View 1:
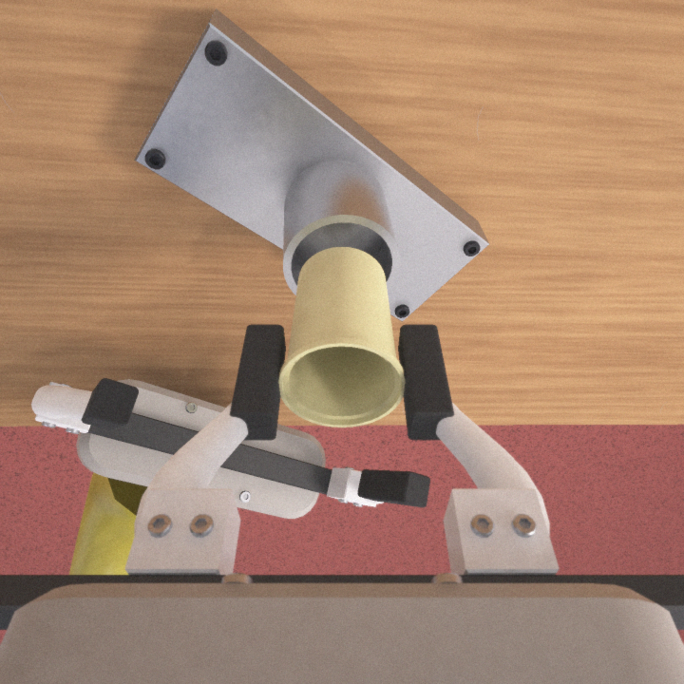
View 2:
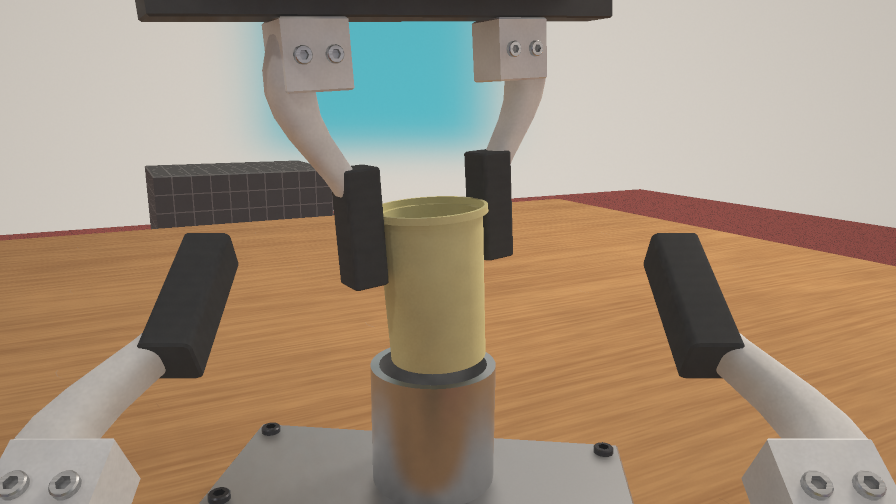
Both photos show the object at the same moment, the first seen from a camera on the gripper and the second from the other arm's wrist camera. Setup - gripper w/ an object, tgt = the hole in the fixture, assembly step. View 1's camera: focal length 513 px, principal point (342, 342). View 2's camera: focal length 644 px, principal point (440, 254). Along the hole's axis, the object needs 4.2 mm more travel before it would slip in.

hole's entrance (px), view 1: (341, 267)
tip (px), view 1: (341, 283)
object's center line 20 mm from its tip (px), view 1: (341, 325)
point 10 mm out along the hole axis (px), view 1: (344, 286)
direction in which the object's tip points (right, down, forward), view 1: [0.00, -0.69, 0.72]
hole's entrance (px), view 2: (433, 362)
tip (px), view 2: (438, 353)
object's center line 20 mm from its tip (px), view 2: (434, 290)
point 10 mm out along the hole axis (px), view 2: (433, 331)
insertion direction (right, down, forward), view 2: [0.00, 0.98, 0.22]
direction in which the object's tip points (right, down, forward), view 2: [0.06, 0.97, 0.26]
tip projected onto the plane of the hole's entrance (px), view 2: (438, 366)
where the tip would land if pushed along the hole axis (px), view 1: (341, 276)

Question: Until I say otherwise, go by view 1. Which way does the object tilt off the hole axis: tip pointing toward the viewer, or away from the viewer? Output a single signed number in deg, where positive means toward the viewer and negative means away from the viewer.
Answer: 0

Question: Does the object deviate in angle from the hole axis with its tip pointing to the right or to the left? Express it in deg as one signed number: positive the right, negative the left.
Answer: 4

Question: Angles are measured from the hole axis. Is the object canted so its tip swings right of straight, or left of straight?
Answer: Right

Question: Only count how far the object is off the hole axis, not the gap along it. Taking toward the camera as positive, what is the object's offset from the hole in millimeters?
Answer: -3.5 mm

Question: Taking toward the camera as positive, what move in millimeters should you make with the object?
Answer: 3.5 mm

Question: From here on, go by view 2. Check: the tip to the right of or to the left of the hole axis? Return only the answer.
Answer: right

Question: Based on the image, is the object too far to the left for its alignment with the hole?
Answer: No
